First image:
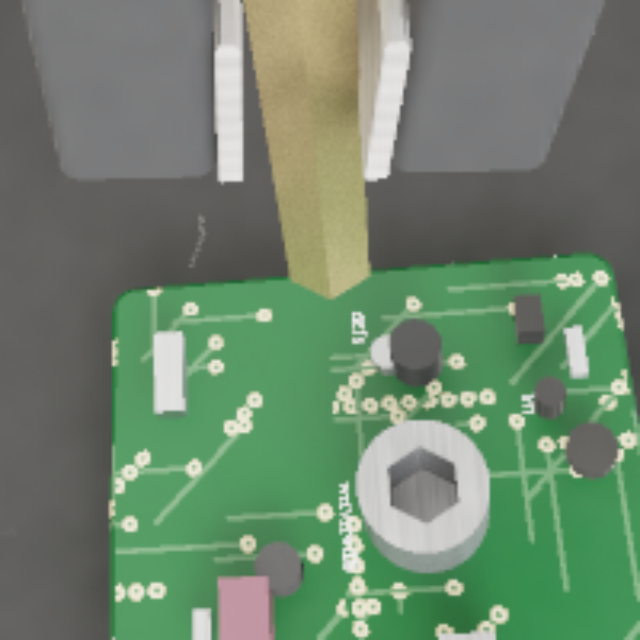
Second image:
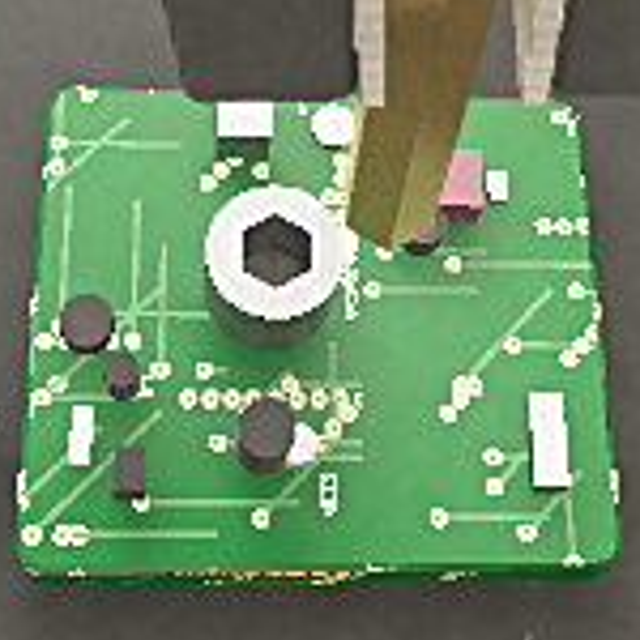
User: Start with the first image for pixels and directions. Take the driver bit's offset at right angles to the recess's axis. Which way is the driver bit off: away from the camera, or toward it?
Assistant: away

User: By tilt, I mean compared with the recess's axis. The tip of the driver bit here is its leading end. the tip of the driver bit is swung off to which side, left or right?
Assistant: left

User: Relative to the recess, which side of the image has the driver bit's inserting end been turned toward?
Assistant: Left

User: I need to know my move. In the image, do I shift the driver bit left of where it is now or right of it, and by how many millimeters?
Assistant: Right of it, 6.1 mm

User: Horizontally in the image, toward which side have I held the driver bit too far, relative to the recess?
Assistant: The left.
